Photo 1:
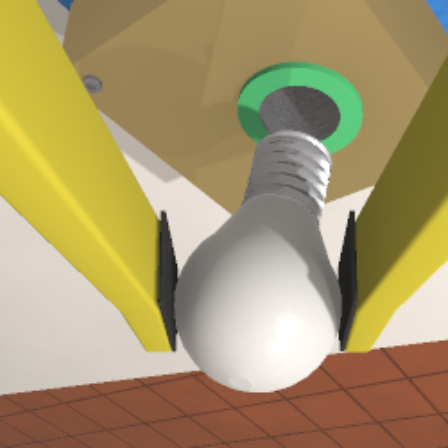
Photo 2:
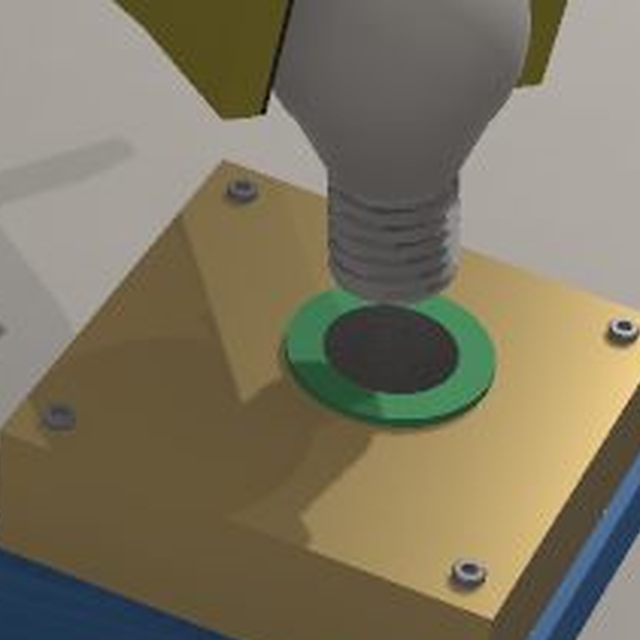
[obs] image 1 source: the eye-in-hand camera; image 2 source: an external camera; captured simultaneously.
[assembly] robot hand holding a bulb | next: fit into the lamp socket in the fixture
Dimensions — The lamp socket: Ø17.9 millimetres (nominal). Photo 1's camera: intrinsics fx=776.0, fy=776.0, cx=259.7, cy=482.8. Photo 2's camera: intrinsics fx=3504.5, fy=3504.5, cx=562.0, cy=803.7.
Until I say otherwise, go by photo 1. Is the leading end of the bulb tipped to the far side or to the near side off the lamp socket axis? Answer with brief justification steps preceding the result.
Leading end at (294, 157)
50 mm back along its center line: (243, 366)
If it were straight, that would be at (270, 375)
The difference has a component of 4.5 px to the near side
At about 2.02 px/mm, that's 4.5 / 2.02 = 2.2 mm
Its rear end leans asin(2.2 / 50) = 3° that way, so its leading end points to the far side
Answer: far side
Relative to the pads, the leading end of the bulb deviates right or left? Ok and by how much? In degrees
12° right
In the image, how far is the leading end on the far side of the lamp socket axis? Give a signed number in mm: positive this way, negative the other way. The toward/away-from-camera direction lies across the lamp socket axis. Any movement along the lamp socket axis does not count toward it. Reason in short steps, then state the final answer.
Photo 1: leading end at (294, 157), lamp socket at (299, 116)
Photo 2: leading end at (394, 266), lamp socket at (391, 349)
Let g be the gap along the axis, d the offset away from photo 1's camera, and s the offset to the right in photo 1
s ≈ -0.1 mm
In photo 1 it looks 7.9 mm out along the axis: 0.76 g + 0.64 d = 7.9
In photo 2 it looks 10.4 mm out along the axis: 0.77 g - 0.54 d + 0.33 s = 10.4
Solving: g = 12.1 mm, d = -2.0 mm
Answer: -2.0
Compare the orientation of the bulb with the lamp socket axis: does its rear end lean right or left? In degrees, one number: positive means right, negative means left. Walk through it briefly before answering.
Leading end at (294, 157)
50 mm back along its center line: (243, 366)
If it were straight, that would be at (270, 375)
The difference has a component of 27.6 px left
At about 5.15 px/mm, that's 27.6 / 5.15 = 5.4 mm
Its rear end leans asin(5.4 / 50) = 6° that way, so its leading end points right
Answer: -6
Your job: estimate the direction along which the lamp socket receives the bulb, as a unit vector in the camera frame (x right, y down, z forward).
[0.10, -0.96, 0.25]
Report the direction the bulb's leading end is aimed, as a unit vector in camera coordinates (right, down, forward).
[0.21, -0.93, 0.30]
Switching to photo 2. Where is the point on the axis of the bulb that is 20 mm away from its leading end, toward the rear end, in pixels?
(393, 138)
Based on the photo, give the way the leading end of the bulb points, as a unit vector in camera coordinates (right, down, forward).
[-0.03, 0.68, 0.74]
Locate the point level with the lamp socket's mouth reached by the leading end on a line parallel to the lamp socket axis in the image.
(383, 339)
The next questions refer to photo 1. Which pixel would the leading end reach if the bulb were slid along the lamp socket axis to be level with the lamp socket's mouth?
(299, 109)
